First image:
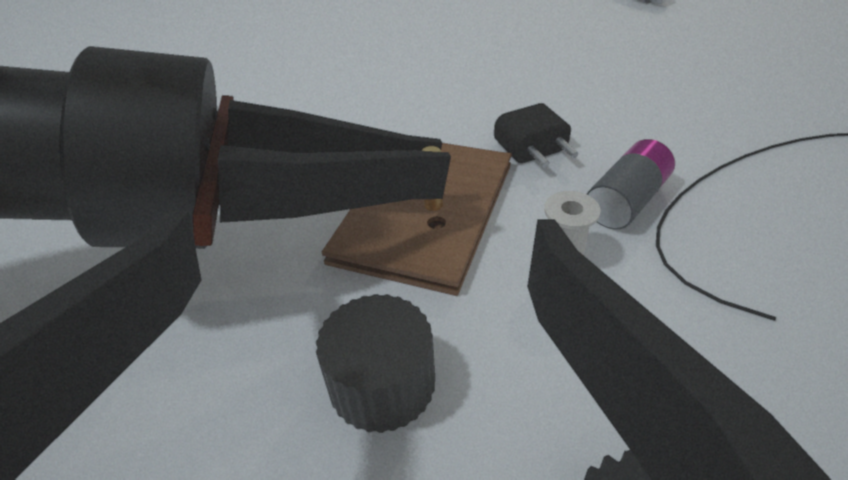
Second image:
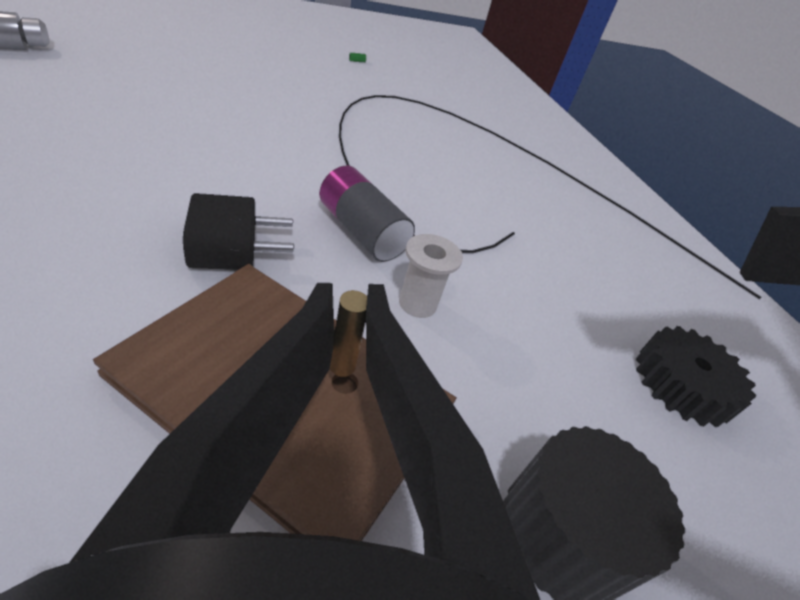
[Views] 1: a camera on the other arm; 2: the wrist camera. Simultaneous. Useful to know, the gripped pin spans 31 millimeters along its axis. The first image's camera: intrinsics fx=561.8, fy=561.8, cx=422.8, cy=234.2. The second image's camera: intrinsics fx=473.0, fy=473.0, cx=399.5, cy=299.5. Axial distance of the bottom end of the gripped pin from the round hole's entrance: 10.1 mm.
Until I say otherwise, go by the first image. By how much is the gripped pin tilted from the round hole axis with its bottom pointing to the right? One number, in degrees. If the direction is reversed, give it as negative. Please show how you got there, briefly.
Bottom at (433, 204)
10 mm back along its center line: (432, 189)
If it were straight, that would be at (432, 189)
The difference has a component of 0.0 px to the left
At about 2.08 px/mm, that's 0.0 / 2.08 = 0.0 mm
Its tail end leans asin(0.0 / 10) = 0° that way
=> 0

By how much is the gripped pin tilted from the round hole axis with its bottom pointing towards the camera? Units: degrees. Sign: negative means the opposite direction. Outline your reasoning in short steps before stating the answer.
Bottom at (433, 204)
10 mm back along its center line: (432, 189)
If it were straight, that would be at (432, 189)
The difference has a component of 0.0 px nearer to the camera
At about 1.3 px/mm, that's 0.0 / 1.3 = 0.0 mm
Its tail end leans asin(0.0 / 10) = 0° that way
=> 0

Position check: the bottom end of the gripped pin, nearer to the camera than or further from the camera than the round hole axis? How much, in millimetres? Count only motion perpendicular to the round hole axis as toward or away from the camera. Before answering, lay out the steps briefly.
The first image: bottom at (433, 204), round hole at (436, 222)
The second image: bottom at (342, 365), round hole at (345, 382)
Let g be the gap along the axis, d the offset away from the first image's camera, and s the offset to the right in the first image
s ≈ -1.0 mm
In the first image it looks 8.7 mm out along the axis: 0.74 g + 0.67 d = 8.7
In the second image it looks -2.0 mm across the axis (right is positive): -0.99 d + 0.12 s = -2.0
Solving: g = 10.0 mm, d = 1.9 mm
=> further, 1.9 mm

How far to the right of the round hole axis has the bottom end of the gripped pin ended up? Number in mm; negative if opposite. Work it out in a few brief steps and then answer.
Bottom at (433, 204), round hole at (436, 222)
Gap along the axis ≈ 10.1 mm
Pushed straight in, it lands at (434, 220)
Its miss has a component of 2.0 px to the left
Scale that way ≈ 1.99 px/mm
Offset = 2.0 / 1.99 = 1.0 mm
=> -1.0
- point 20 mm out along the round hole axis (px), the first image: (435, 191)
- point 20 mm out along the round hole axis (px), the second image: (352, 346)
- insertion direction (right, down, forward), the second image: [-0.20, 0.71, 0.68]
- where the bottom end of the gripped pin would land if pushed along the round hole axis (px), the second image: (339, 383)

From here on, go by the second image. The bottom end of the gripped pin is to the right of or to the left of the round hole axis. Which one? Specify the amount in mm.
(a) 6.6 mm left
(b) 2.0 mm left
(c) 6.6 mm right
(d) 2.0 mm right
b

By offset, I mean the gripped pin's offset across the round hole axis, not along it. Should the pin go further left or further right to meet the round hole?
right
